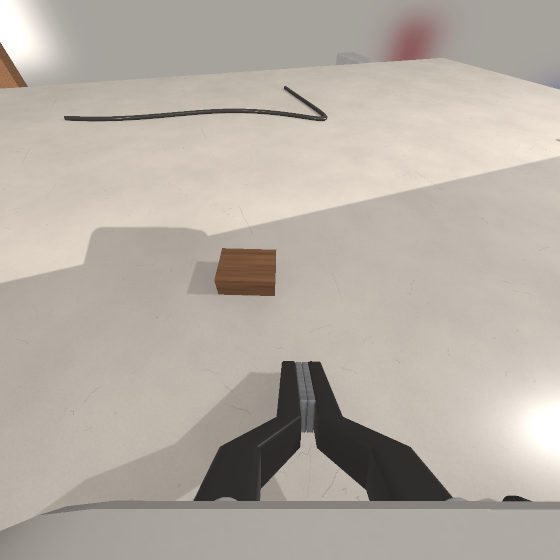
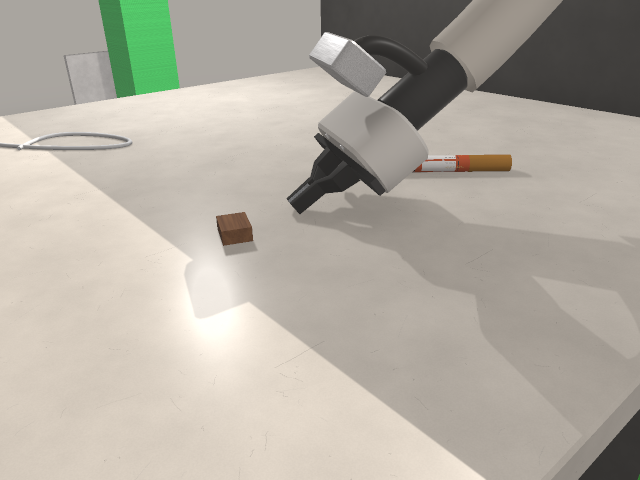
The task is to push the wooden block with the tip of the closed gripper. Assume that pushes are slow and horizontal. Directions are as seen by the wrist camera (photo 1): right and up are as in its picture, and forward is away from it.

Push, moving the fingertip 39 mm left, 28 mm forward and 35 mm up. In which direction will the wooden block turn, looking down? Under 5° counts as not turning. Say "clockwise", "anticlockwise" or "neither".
clockwise

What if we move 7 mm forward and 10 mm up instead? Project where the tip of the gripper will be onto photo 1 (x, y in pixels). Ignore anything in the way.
[299, 344]

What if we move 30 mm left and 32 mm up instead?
[224, 295]

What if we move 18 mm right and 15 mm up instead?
[346, 337]
